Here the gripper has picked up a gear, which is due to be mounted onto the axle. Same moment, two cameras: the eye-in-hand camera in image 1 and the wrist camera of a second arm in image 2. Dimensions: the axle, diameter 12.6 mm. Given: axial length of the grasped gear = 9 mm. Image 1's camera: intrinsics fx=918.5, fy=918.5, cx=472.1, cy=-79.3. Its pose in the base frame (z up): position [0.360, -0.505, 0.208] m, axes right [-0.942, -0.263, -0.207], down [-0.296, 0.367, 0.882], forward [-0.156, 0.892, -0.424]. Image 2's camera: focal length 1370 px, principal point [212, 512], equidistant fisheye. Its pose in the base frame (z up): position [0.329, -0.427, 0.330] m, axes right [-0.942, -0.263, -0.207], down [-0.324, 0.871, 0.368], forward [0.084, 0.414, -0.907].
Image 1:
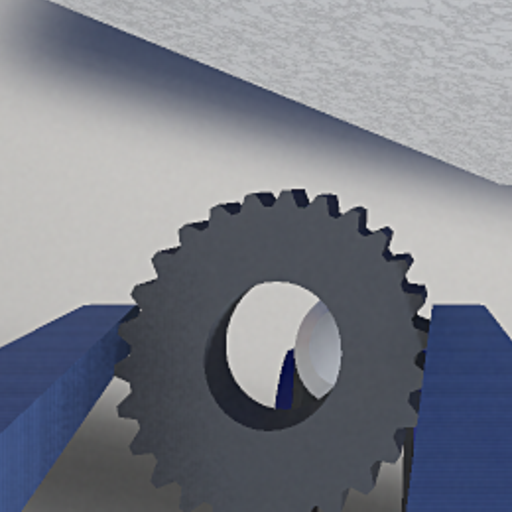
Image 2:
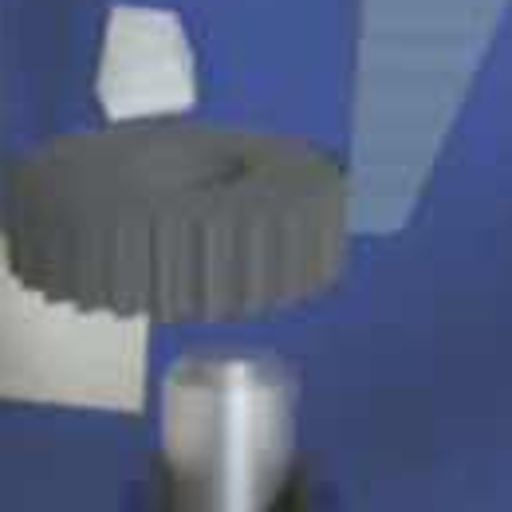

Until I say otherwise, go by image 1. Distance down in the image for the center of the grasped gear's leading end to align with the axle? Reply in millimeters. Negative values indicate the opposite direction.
0

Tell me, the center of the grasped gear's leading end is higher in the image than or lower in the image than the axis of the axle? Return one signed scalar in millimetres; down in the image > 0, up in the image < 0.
0

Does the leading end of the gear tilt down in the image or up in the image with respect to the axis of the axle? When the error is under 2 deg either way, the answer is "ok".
up

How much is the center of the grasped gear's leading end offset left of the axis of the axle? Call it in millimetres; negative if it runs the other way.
5

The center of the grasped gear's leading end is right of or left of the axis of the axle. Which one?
left
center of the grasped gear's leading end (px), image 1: [288, 339]
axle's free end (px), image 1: [346, 344]
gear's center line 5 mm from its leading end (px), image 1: [279, 348]
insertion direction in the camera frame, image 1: [0.00, 0.49, 0.87]
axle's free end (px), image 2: [229, 353]
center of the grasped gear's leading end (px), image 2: [175, 254]
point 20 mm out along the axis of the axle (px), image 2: [229, 139]
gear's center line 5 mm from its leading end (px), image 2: [175, 203]
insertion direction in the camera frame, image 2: [0.00, 0.95, 0.32]
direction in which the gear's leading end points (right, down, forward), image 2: [-0.01, 0.85, 0.53]
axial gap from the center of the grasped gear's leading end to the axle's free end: 9 mm
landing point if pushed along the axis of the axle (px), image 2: [175, 354]
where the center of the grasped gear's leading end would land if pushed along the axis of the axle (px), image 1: [303, 347]

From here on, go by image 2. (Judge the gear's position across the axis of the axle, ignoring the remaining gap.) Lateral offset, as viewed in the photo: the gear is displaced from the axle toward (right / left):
Left

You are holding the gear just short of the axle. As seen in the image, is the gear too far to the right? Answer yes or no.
No

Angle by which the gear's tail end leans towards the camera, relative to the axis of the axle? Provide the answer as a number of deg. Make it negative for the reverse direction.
14
